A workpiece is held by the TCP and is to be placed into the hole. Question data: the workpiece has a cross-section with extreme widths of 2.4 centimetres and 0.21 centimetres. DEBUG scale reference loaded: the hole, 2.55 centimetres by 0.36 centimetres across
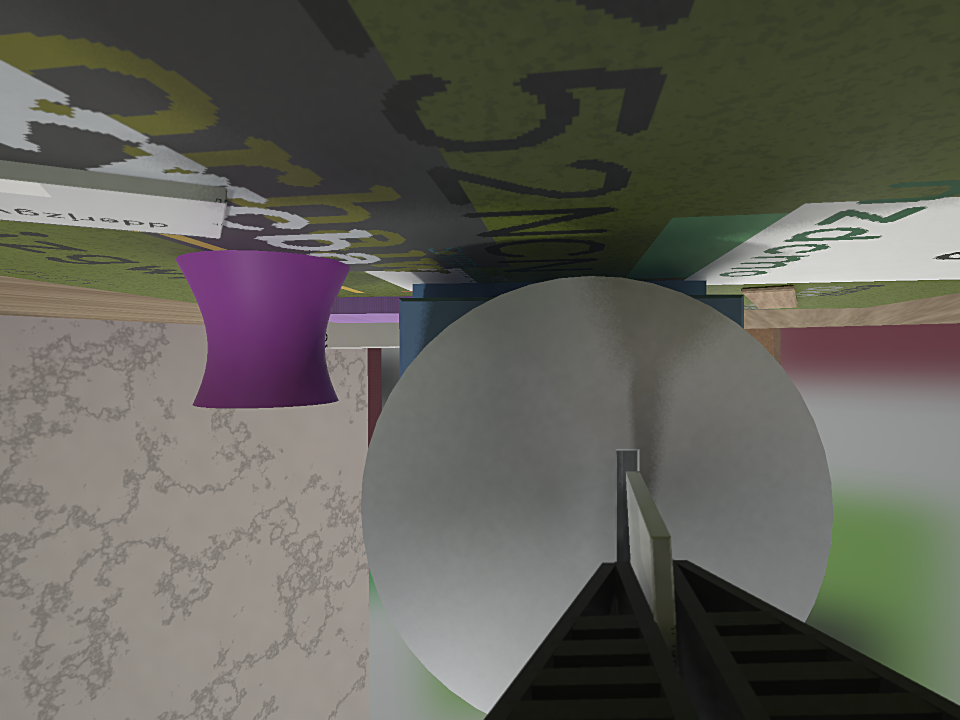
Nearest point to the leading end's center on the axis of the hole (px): [639, 540]
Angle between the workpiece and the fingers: 16°
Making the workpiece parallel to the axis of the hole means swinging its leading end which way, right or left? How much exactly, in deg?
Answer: Left, 7°
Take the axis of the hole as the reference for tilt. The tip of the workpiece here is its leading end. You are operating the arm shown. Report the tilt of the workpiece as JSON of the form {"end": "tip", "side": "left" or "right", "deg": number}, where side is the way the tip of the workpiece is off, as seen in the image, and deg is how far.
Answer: {"end": "tip", "side": "right", "deg": 7}
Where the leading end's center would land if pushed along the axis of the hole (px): [624, 528]
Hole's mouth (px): [627, 523]
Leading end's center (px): [636, 545]
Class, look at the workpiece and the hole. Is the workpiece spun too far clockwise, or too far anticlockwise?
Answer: anticlockwise
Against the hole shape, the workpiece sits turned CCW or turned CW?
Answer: CCW
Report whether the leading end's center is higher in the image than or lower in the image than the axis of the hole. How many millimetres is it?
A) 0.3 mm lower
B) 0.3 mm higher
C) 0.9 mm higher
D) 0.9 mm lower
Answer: D
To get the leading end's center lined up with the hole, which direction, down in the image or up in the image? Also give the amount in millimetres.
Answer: Up, 0.9 mm
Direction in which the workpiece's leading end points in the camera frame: [0.18, -0.01, 0.98]
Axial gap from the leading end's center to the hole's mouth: 9.0 mm
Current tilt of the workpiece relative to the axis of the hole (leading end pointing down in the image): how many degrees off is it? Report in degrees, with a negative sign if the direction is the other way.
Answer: 0
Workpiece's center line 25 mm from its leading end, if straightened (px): [685, 621]
